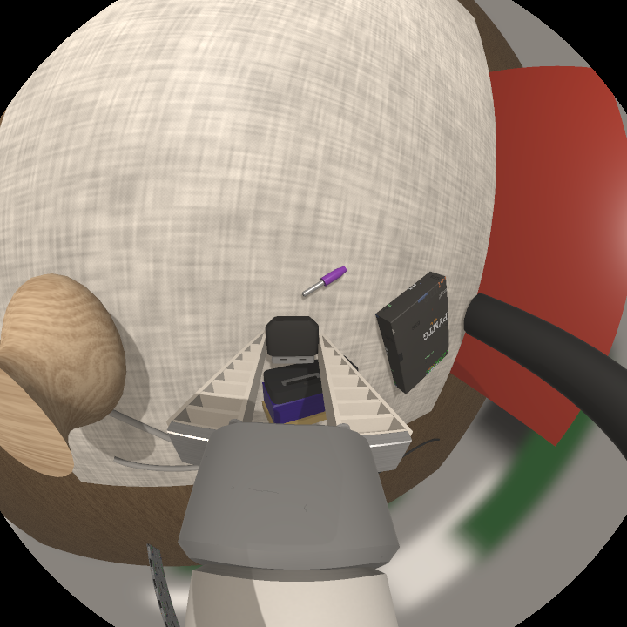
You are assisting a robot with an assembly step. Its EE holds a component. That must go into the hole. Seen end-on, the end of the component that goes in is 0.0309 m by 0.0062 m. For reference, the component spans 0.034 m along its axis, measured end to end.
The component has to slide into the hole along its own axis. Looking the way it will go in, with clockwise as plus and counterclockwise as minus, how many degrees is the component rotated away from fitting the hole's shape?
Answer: +22.2°
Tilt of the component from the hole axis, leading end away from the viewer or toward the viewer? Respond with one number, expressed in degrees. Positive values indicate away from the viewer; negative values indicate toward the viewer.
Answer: 0.1
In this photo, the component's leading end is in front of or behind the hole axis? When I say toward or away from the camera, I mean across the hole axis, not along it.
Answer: Behind
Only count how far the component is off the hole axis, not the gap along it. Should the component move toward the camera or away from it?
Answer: toward
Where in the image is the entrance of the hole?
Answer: [301, 379]
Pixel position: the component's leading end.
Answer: [293, 361]
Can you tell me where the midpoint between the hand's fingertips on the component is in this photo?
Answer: [292, 340]
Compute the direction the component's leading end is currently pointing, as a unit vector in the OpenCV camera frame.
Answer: [-0.02, 0.93, 0.38]
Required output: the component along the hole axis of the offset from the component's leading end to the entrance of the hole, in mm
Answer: 13.6
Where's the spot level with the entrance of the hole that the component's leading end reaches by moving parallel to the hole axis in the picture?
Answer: [293, 375]
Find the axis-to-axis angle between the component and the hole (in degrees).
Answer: 2.0
